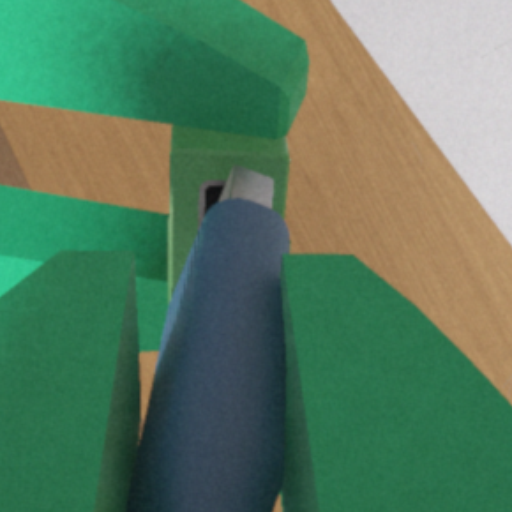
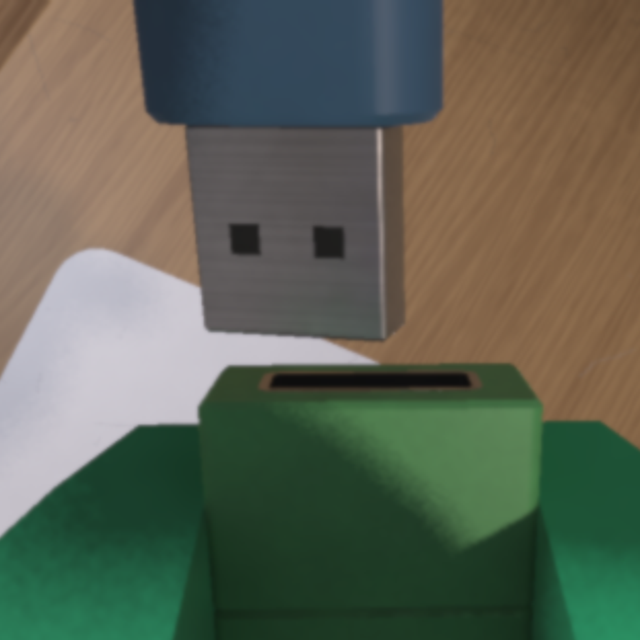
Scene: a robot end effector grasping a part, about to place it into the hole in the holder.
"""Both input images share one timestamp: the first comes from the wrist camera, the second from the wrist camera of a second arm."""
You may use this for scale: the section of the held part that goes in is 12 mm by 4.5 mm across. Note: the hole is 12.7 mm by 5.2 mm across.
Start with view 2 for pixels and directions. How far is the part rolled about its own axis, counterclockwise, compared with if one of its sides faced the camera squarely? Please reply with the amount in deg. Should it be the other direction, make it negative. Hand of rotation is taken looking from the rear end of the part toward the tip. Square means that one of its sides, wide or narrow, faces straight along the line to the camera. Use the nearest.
-21
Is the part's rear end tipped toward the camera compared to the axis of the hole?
yes
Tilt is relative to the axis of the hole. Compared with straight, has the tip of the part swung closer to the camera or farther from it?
farther
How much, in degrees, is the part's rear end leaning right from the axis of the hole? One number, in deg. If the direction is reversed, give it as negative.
-1
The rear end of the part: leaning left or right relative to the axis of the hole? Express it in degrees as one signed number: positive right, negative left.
-1
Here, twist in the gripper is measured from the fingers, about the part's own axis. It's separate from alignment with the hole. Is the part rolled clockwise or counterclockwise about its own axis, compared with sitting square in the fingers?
clockwise
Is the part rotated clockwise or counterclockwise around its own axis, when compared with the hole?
clockwise
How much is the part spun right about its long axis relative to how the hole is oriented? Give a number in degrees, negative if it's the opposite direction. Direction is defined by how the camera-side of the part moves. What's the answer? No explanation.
-18
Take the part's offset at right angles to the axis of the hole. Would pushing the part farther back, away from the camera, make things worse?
Yes
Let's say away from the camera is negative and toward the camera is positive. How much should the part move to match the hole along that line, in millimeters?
+1 mm
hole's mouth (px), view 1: (226, 237)
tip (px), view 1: (234, 218)
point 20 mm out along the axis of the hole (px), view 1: (229, 339)
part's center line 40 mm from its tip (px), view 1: (202, 466)
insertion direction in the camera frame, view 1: [-0.05, -0.63, 0.77]
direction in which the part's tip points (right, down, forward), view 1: [0.03, -0.62, 0.78]
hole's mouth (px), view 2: (370, 381)
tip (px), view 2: (305, 329)
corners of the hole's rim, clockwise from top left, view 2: (274, 374), (466, 372), (473, 388), (267, 389)
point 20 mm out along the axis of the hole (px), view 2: (365, 26)
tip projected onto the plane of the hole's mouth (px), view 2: (307, 379)
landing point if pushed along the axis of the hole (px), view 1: (233, 205)
